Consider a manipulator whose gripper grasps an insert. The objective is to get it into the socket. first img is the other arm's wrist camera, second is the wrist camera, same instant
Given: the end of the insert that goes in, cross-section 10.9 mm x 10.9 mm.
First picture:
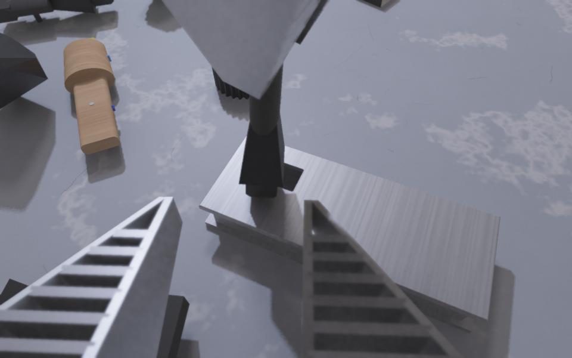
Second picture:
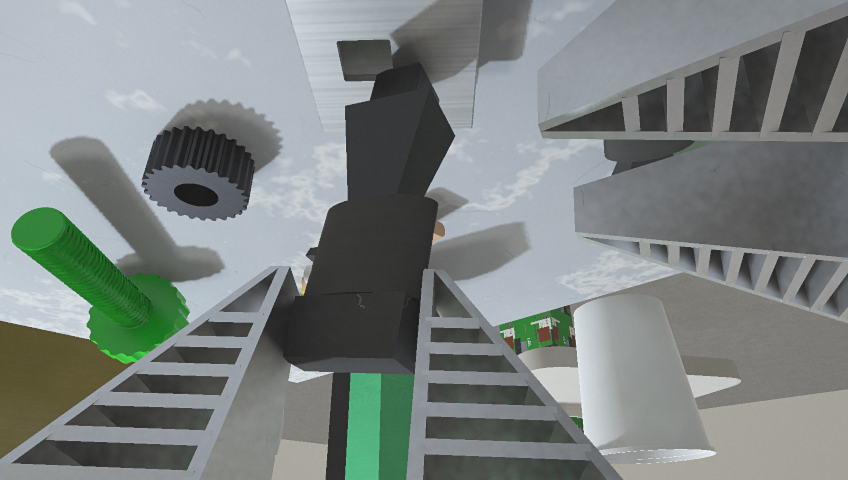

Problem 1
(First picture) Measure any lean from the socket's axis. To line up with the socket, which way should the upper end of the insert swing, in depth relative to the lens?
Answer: Toward the lens

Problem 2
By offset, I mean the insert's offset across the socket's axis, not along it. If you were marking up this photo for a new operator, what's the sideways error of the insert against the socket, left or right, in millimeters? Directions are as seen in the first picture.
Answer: Left, 8.7 mm

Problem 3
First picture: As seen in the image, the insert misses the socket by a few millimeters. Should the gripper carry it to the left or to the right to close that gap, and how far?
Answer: To the right, 8.7 mm

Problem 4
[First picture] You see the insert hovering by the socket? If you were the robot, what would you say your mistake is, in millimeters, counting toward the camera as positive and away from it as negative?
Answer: +5.8 mm

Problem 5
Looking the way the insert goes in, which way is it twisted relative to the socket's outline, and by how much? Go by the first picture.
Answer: Counterclockwise, 22°

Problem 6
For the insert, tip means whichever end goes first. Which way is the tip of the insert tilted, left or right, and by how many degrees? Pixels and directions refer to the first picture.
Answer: Left, 5 degrees

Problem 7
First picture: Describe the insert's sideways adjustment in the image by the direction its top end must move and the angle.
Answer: Left, 5°

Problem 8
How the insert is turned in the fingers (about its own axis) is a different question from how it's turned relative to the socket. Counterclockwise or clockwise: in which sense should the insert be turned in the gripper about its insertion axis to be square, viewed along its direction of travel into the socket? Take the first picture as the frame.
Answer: Clockwise
